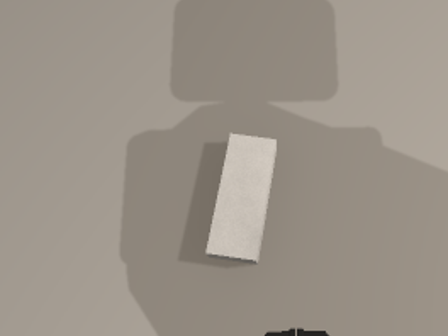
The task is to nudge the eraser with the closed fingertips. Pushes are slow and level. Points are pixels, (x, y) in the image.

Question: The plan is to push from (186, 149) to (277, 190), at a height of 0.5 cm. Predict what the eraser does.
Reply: It slides, and turns clockwise by about 45° (seen from above).
